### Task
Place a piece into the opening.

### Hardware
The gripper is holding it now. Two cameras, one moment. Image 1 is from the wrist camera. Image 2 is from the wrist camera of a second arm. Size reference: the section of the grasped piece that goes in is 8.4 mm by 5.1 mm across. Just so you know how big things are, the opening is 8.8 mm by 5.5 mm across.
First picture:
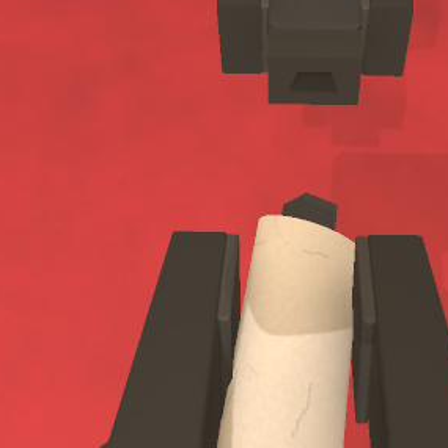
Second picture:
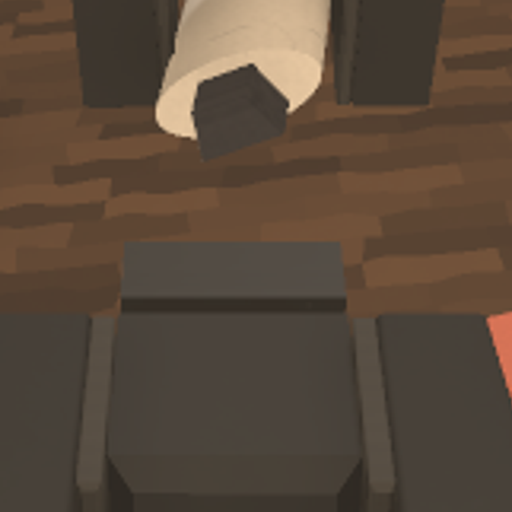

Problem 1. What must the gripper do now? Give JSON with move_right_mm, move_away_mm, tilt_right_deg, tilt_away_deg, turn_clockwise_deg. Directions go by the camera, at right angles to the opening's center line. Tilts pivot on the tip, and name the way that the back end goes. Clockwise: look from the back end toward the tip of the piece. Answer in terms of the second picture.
{"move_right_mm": 0.0, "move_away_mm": 0.1, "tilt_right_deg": -7, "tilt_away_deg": 0, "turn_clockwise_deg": -26}
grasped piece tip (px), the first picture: (314, 205)
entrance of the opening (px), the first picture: (314, 81)
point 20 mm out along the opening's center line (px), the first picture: (314, 177)
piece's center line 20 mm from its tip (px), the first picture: (297, 327)
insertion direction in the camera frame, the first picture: [0.01, -0.75, 0.67]
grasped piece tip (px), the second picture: (230, 127)
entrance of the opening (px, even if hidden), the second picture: (232, 308)
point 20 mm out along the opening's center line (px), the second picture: (230, 161)
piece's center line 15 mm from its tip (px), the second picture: (247, 43)
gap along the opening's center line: 25 mm
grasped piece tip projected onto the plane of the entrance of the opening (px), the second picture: (232, 307)
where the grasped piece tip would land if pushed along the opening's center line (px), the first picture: (314, 81)
